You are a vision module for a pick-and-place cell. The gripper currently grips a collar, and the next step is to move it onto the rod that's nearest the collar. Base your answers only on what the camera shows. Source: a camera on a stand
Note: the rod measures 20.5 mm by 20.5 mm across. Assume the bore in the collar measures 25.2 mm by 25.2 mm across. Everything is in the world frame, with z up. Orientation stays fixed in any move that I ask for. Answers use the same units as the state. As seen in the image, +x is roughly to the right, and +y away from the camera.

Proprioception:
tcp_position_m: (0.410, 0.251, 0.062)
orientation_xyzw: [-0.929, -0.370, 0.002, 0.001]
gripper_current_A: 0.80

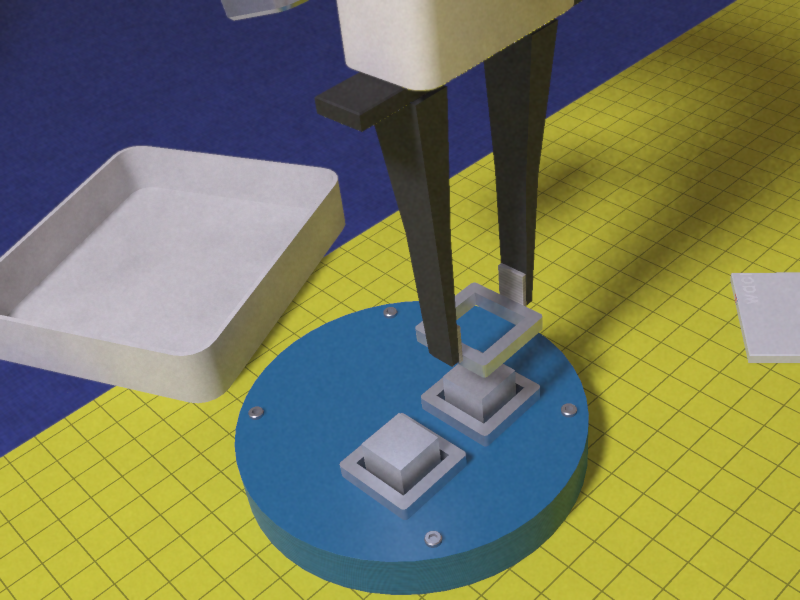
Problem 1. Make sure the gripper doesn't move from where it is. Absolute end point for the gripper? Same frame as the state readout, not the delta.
(0.410, 0.251, 0.062)
